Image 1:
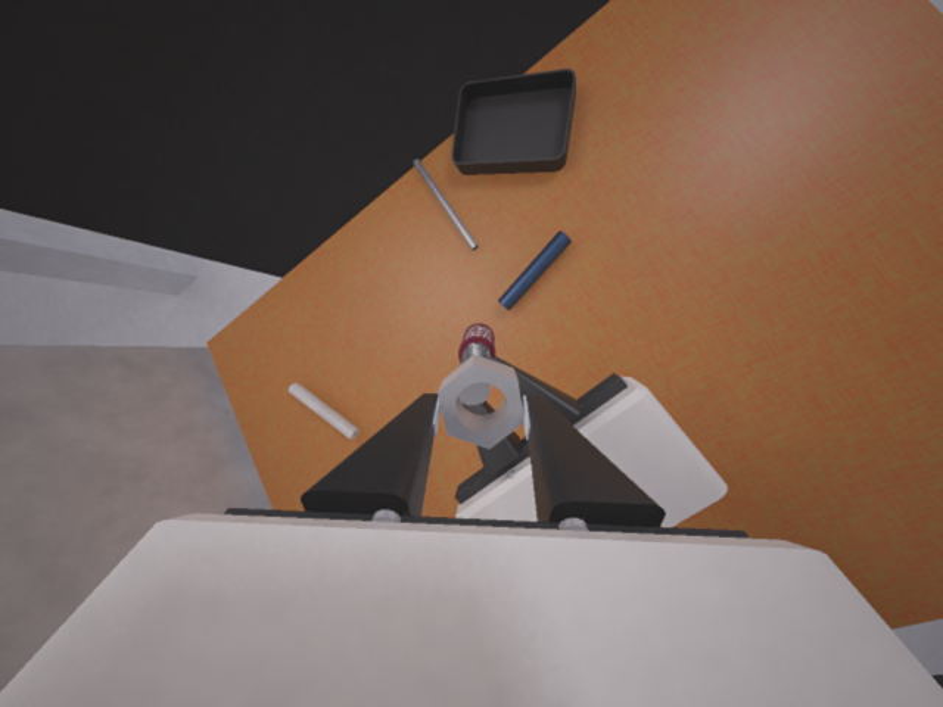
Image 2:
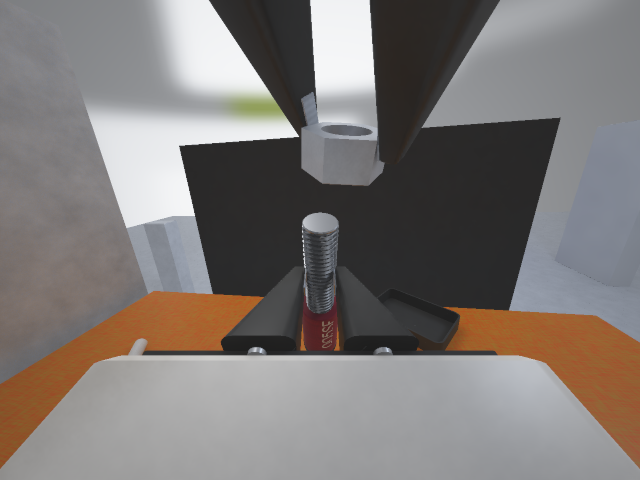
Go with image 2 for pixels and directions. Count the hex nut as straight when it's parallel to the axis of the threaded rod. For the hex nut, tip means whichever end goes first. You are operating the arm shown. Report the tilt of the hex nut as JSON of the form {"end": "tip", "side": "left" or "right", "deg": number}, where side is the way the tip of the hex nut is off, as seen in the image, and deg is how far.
{"end": "tip", "side": "left", "deg": 3}

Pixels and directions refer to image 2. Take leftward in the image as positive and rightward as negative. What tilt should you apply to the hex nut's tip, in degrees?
-3°

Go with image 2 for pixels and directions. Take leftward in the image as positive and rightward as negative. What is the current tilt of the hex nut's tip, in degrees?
3°

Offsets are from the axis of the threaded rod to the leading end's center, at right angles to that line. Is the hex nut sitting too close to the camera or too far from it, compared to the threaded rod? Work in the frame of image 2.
Too far

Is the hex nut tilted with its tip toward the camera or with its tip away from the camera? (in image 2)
It's tilted 2° with its tip toward the camera.

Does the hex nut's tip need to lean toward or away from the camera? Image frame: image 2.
It needs to lean away from the camera.

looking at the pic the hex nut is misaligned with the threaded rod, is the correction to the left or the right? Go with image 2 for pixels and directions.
to the left
